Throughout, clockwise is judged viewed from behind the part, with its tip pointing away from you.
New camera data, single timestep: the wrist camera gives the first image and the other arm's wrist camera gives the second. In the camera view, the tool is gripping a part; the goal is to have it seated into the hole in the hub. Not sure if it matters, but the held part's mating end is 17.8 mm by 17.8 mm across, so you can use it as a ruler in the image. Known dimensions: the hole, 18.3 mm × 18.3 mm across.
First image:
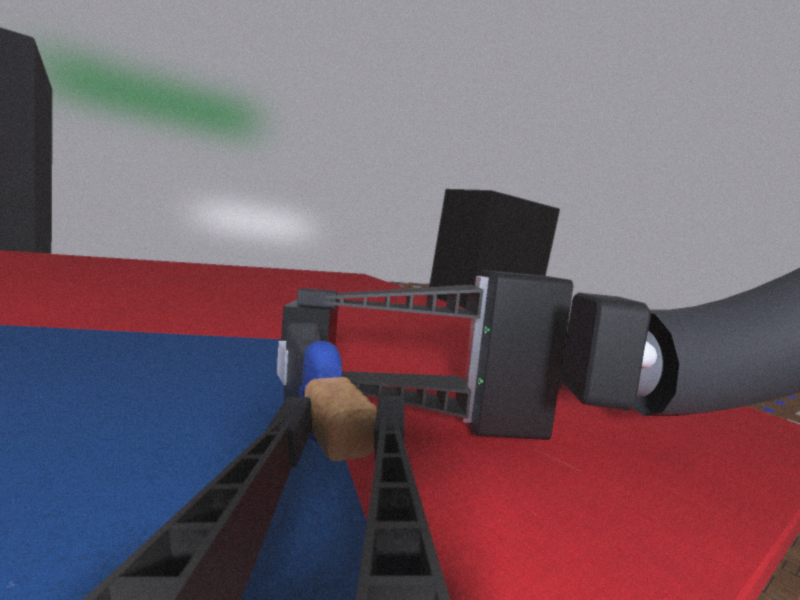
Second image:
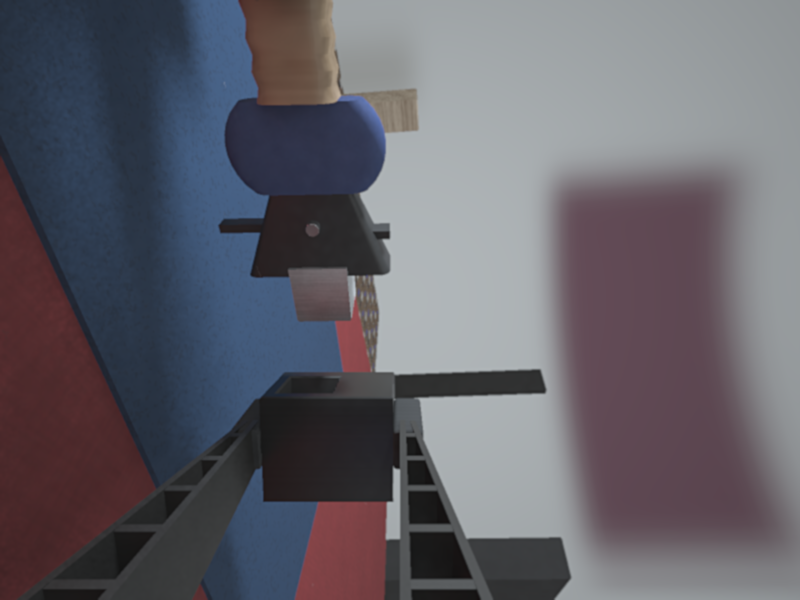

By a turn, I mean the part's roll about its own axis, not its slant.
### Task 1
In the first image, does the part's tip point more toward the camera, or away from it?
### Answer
away
